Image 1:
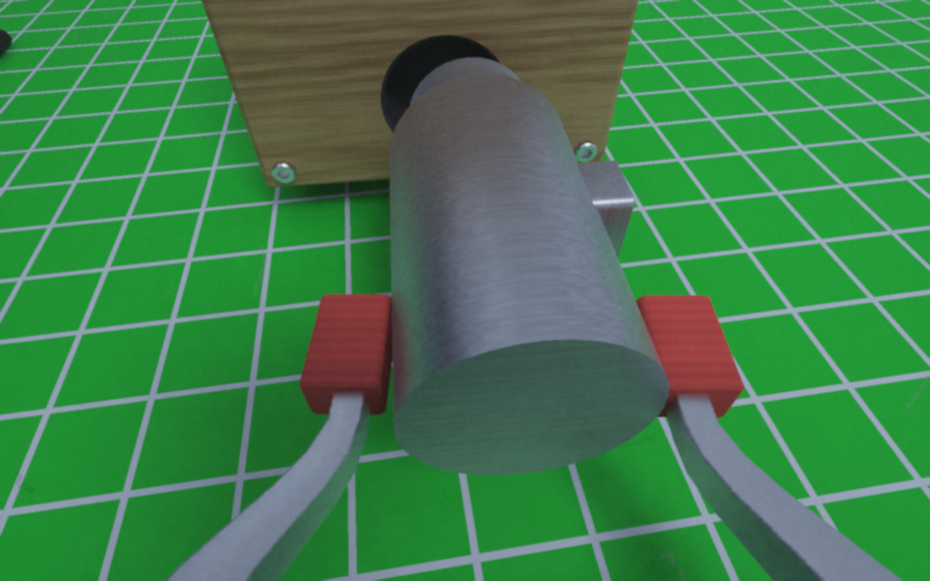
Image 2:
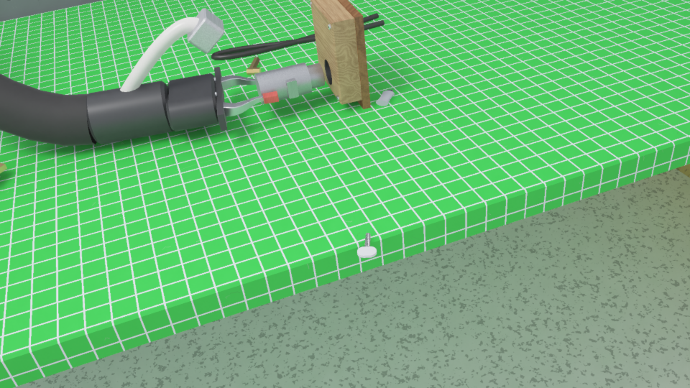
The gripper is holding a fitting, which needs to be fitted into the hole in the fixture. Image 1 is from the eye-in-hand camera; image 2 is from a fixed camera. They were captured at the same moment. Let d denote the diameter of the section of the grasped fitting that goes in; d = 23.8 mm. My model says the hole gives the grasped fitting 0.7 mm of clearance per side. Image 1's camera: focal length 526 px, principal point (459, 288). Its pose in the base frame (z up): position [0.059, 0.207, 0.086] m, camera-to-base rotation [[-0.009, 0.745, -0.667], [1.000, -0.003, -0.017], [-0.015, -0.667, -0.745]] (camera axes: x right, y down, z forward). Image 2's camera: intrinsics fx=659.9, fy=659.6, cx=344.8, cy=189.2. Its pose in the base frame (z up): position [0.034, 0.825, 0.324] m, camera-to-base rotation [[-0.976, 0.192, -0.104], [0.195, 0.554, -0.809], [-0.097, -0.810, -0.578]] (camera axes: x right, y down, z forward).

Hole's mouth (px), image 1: (445, 100)
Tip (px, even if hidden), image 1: (468, 114)
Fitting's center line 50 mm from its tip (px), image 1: (508, 308)
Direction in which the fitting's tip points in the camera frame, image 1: [-0.10, -0.75, 0.66]
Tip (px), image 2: (321, 74)
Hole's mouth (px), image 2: (328, 72)
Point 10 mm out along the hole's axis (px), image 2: (318, 74)
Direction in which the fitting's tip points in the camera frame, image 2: [0.95, -0.26, 0.18]
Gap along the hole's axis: 8.0 mm
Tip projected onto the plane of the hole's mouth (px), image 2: (329, 72)
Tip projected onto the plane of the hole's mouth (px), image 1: (464, 94)

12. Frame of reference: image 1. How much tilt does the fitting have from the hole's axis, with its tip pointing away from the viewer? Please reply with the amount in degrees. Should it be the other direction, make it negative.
-1

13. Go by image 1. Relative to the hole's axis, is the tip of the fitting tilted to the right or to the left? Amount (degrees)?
0°

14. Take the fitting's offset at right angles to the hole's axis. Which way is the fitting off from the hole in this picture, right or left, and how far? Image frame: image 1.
Right, 4.1 mm

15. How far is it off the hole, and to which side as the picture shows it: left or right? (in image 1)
4.1 mm to the right

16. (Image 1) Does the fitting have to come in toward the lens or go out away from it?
out

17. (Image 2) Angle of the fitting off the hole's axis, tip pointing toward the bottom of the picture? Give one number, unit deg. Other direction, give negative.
-1

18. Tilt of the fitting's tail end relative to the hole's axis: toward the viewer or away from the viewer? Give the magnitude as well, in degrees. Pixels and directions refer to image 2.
0°
